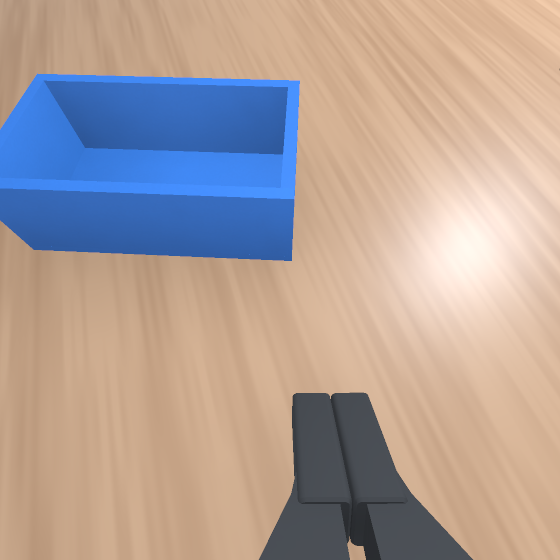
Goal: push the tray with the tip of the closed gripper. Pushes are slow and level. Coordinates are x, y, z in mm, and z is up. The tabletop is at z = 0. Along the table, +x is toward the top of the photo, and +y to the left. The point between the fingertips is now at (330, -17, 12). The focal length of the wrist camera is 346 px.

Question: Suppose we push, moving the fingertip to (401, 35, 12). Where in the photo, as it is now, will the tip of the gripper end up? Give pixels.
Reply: (168, 198)

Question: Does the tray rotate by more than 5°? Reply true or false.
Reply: false

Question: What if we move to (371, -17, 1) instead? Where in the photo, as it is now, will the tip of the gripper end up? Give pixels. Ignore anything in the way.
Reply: (316, 286)

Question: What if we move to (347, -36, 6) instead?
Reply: (386, 350)

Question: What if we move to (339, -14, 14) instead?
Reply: (318, 371)
